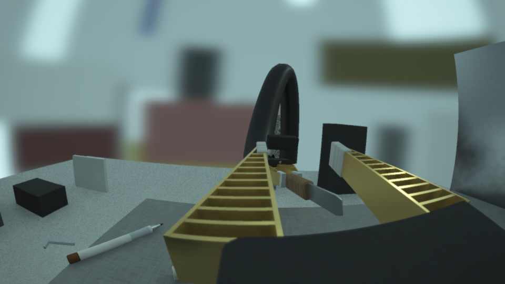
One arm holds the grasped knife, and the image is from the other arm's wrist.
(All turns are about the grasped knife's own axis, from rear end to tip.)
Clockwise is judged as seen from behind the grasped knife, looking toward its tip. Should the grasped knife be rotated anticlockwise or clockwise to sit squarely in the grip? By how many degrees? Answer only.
Anticlockwise, 11°
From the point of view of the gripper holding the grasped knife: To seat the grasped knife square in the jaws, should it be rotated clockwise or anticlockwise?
Anticlockwise
